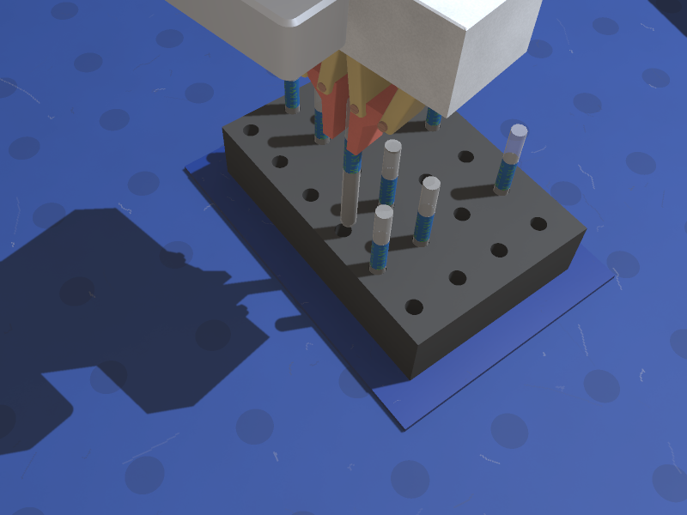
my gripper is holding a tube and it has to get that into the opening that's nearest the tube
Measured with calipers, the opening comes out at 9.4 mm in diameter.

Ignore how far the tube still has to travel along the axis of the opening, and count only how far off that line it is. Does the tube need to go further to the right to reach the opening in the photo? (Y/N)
N
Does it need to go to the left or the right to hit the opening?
left
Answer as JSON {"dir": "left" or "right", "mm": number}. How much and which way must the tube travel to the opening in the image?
{"dir": "left", "mm": 2.4}
